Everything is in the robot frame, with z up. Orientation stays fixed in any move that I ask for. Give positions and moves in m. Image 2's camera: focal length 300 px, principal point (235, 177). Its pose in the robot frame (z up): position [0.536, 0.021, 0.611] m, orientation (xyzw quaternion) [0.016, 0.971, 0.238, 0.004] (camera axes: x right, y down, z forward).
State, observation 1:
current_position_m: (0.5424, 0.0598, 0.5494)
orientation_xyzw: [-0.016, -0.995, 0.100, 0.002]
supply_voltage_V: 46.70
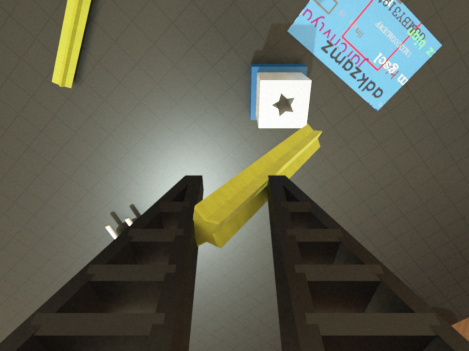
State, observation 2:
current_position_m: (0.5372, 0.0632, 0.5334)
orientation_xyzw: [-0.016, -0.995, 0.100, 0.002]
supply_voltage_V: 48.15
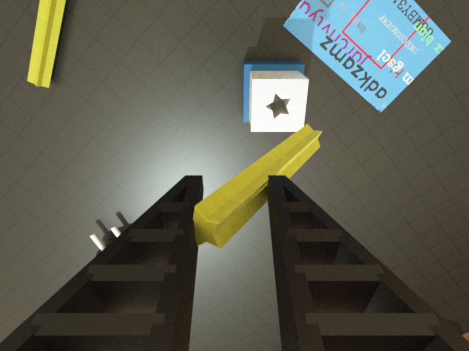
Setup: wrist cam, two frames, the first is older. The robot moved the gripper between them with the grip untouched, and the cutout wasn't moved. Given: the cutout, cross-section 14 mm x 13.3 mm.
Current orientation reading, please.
[-0.016, -0.995, 0.100, 0.002]
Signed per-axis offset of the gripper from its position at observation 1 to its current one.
(-0.0052, 0.0034, -0.0160)
